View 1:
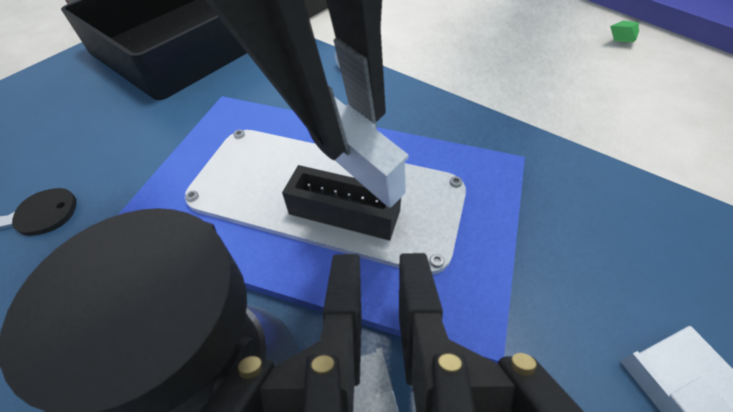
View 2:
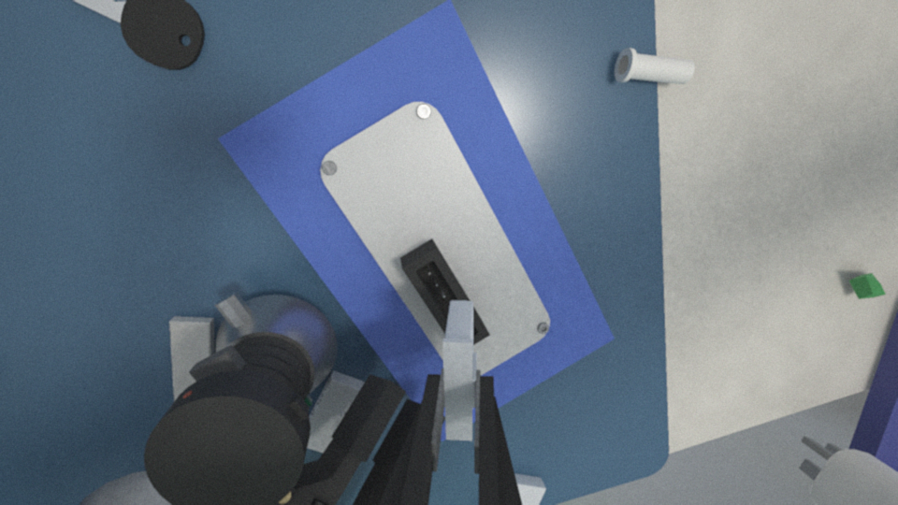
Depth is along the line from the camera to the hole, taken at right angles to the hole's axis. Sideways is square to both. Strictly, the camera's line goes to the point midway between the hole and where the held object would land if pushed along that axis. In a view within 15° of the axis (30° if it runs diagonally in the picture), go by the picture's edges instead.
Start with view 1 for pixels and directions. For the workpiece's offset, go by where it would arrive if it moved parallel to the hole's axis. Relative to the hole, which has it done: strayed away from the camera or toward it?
toward
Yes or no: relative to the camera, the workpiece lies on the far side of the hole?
No
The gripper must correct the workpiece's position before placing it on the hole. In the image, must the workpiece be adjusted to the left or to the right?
To the left
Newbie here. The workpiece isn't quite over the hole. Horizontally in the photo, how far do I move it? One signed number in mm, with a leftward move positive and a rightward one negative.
+7 mm
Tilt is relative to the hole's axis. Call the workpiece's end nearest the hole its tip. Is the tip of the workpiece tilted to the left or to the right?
The tip is tilted to the right.
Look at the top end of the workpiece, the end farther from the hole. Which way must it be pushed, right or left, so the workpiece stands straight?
Right
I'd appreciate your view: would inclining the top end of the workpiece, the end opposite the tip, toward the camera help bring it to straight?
No
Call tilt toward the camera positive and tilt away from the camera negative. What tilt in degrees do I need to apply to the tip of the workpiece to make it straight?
+14°
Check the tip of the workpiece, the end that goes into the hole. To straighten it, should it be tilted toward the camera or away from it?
Toward the camera
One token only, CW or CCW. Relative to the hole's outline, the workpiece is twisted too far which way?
CW
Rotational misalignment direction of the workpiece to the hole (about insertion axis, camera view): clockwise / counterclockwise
clockwise
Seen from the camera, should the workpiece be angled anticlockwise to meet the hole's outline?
Yes
